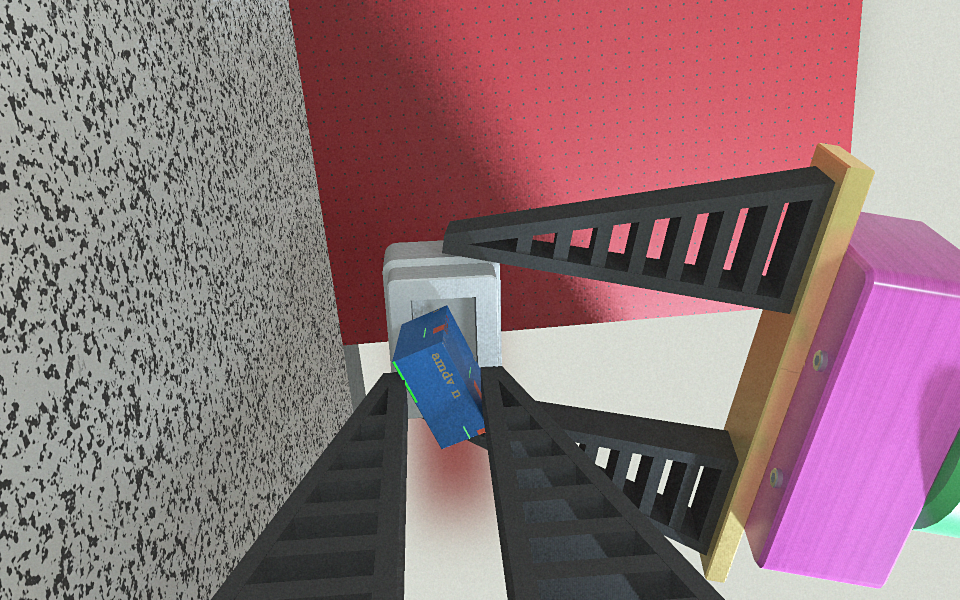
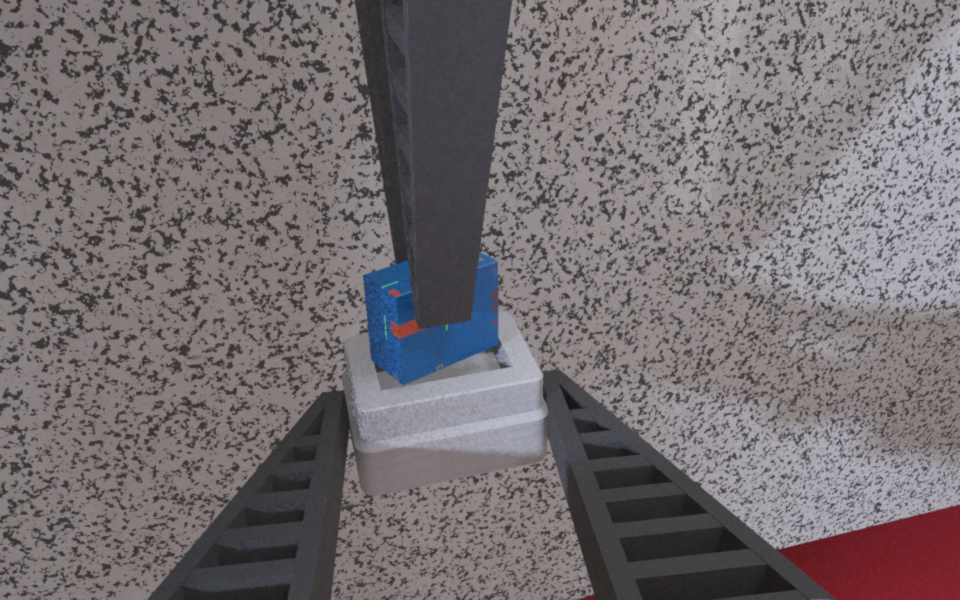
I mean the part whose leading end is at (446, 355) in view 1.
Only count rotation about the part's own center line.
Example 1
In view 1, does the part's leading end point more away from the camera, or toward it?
Away
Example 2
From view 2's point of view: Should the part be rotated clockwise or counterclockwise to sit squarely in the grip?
Clockwise
